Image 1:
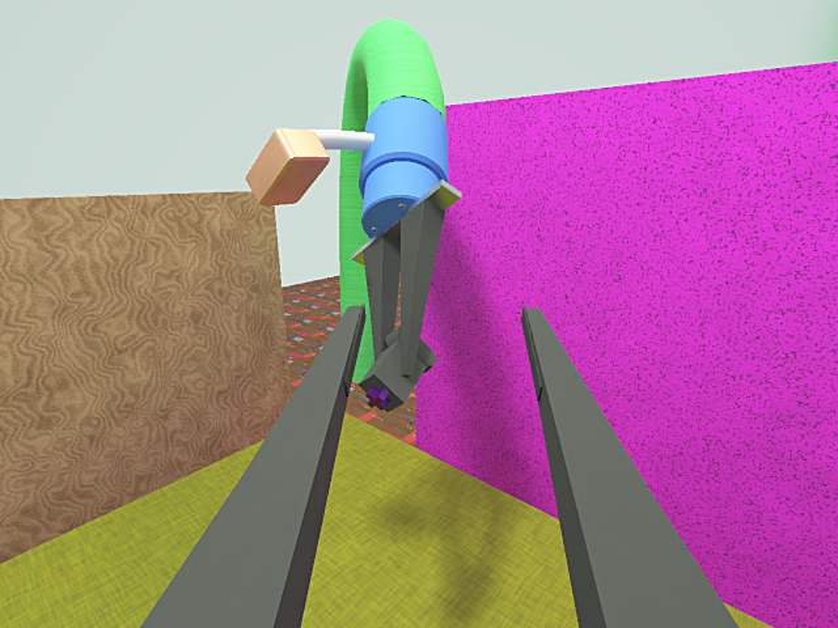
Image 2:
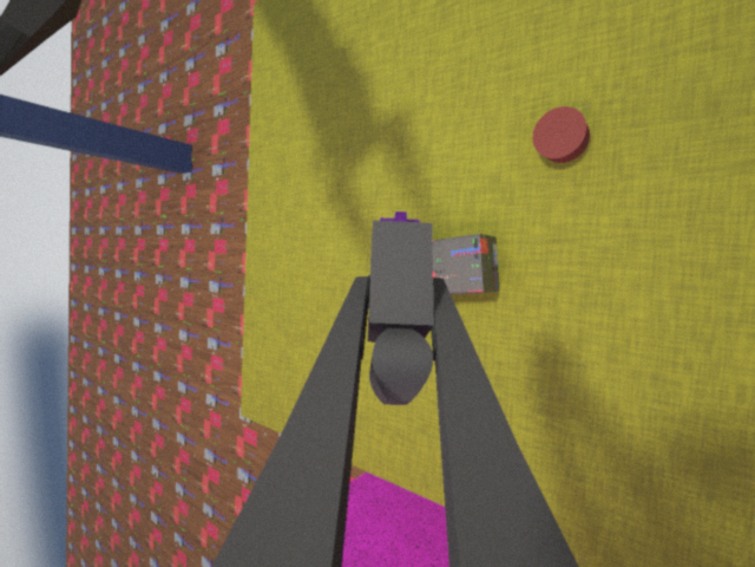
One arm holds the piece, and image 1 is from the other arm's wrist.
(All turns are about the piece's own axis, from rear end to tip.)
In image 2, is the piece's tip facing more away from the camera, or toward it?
away
